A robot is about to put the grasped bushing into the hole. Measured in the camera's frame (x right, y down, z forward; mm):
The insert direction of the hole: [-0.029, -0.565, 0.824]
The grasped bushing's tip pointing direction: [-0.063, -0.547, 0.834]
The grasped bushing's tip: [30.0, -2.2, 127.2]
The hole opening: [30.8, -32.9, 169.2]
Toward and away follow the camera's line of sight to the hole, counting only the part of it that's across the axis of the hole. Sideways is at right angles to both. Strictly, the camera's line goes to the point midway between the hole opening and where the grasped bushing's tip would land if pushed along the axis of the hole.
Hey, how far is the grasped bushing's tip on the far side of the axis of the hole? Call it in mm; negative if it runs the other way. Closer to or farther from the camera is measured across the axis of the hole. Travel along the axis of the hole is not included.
0.3
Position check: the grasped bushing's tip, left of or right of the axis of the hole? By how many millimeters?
left, 2.7 mm
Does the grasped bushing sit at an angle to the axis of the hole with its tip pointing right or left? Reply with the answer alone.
left
